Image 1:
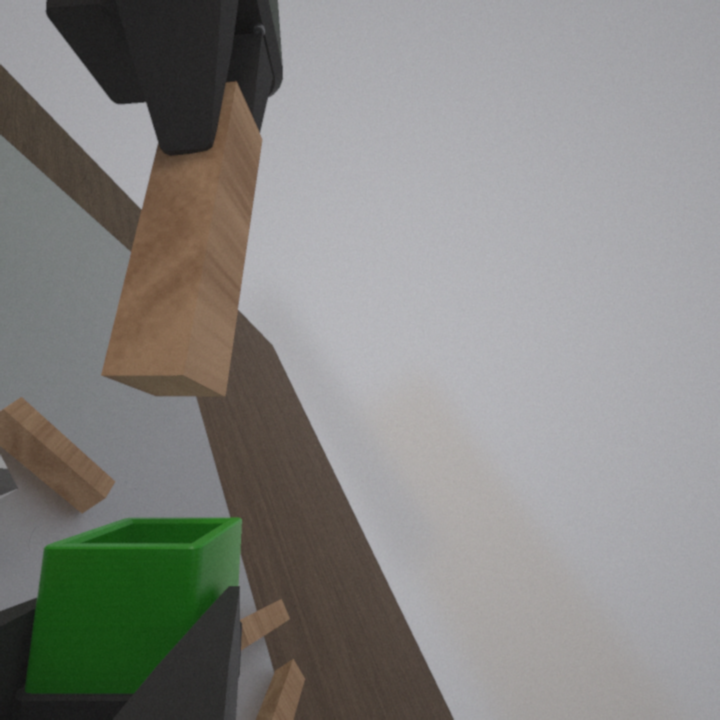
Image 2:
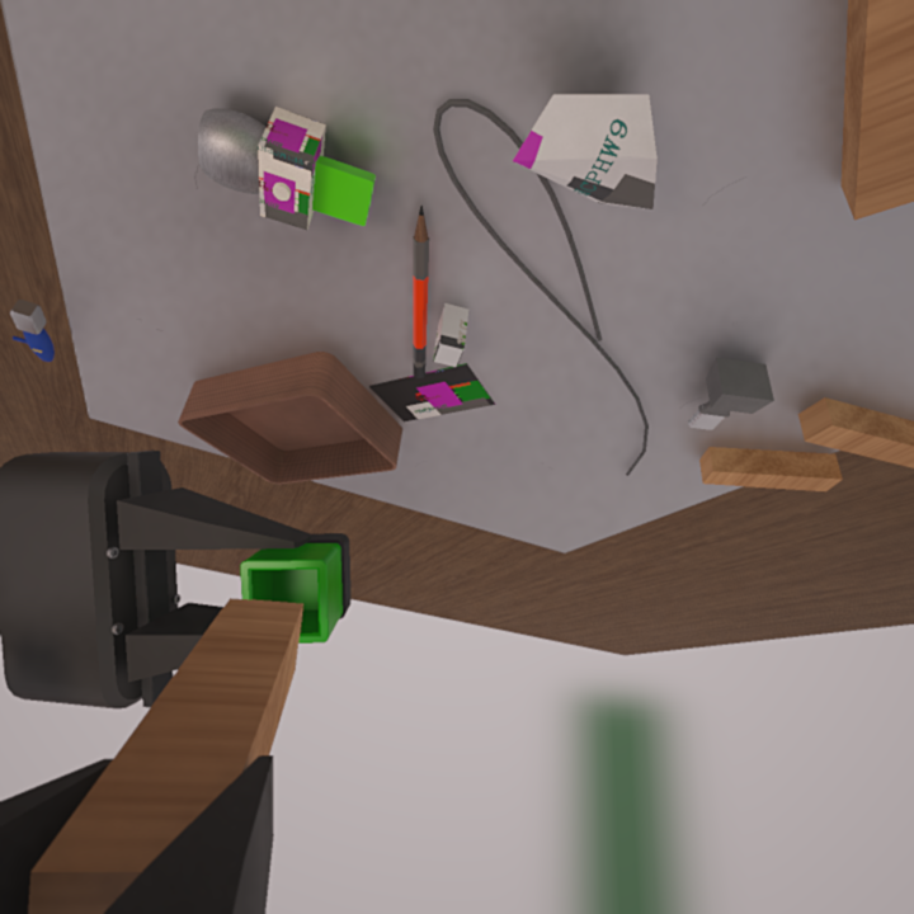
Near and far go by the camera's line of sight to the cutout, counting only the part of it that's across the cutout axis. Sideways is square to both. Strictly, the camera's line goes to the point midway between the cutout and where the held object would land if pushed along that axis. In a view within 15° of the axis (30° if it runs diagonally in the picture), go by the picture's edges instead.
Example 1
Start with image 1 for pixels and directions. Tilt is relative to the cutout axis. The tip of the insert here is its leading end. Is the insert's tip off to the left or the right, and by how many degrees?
The left, 5.3°

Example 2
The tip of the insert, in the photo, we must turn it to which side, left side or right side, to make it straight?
right

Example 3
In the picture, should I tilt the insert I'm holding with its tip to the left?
No

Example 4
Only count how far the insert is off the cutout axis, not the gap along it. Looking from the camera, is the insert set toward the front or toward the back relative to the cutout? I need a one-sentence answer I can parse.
It is set toward the back.

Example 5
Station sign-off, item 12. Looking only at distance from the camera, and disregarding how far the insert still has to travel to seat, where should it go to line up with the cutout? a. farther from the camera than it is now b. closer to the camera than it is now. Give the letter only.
b

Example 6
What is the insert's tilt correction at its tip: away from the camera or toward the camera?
The tip needs 5.9° away from the camera.

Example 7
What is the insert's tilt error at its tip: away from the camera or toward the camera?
The tip is off by 5.9° toward the camera.

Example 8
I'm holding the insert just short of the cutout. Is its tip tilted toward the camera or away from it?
Toward the camera.
